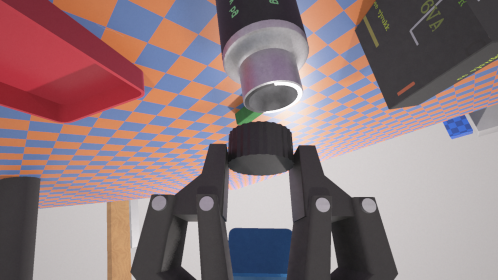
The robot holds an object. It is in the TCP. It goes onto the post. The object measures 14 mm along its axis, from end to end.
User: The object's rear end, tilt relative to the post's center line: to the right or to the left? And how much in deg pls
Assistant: 7 degrees left

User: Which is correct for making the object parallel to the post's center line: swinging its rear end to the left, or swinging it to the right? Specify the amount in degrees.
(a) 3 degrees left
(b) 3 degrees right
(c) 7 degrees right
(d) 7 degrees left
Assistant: c

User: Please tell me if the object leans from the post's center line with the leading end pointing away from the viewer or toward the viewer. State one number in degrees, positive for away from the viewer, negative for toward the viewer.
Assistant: 6

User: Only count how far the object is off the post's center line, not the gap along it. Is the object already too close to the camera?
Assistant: No

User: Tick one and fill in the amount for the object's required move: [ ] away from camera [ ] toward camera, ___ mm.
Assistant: Toward camera, 18.1 mm

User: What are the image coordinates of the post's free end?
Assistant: (273,99)

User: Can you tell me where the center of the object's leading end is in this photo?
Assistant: (260,136)

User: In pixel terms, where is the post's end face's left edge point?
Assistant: (245,104)

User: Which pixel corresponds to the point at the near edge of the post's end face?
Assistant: (271,83)

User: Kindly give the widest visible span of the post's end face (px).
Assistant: 59

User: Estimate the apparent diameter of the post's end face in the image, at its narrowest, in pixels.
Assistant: 29

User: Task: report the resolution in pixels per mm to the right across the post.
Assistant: 2.7

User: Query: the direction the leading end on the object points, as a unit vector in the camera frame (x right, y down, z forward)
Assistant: [0.01, -0.90, 0.43]

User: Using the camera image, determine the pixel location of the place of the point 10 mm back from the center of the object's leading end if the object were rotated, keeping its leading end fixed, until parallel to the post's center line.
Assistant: (263,158)

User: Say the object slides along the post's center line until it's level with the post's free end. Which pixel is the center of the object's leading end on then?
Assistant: (257,122)
